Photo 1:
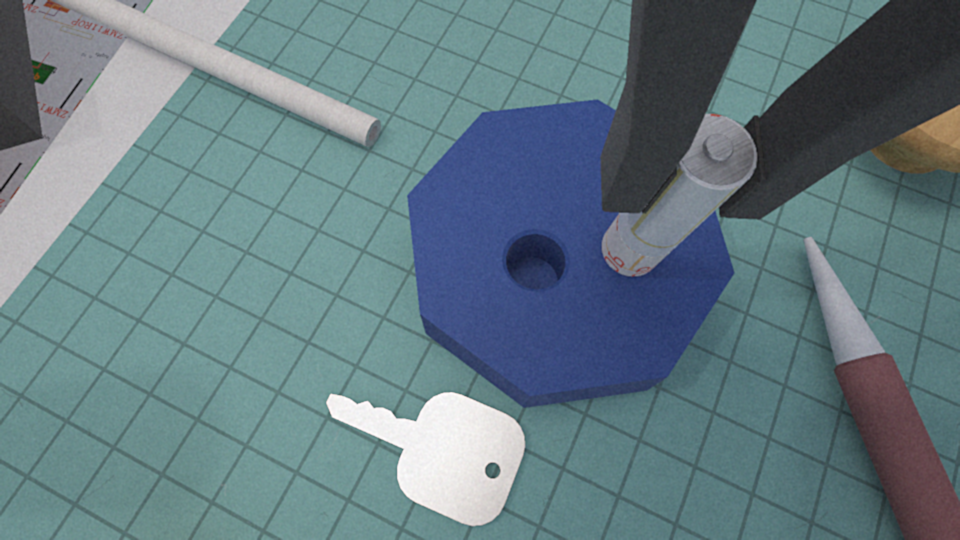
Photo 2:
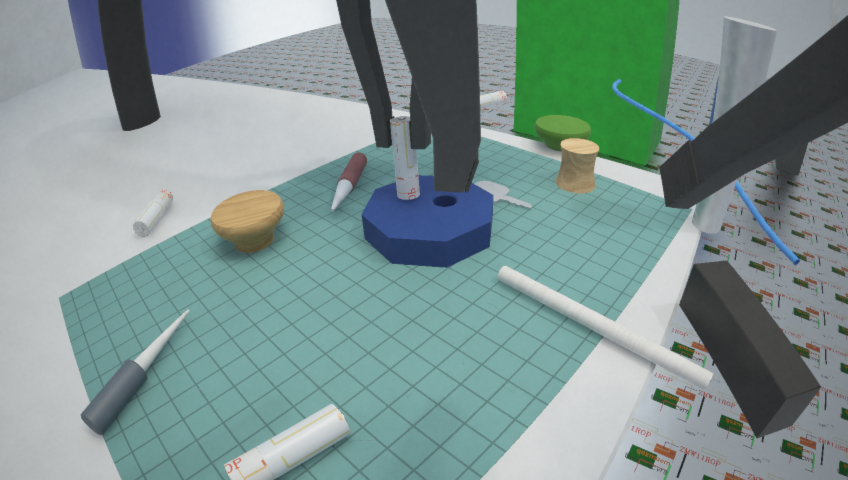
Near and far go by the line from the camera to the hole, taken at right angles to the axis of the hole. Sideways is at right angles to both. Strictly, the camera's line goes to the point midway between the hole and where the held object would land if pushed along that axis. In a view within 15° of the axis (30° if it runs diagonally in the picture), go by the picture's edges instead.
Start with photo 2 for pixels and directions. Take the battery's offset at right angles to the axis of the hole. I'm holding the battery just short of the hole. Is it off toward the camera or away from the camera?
It's off away from the camera.
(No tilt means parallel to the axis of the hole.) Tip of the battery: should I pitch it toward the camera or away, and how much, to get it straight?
Away, 5°
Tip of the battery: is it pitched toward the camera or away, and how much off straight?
Toward, 5°
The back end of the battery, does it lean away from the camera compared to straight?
Yes
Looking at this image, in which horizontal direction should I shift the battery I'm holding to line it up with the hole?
To the right.
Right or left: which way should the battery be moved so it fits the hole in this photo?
right
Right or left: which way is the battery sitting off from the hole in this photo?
left
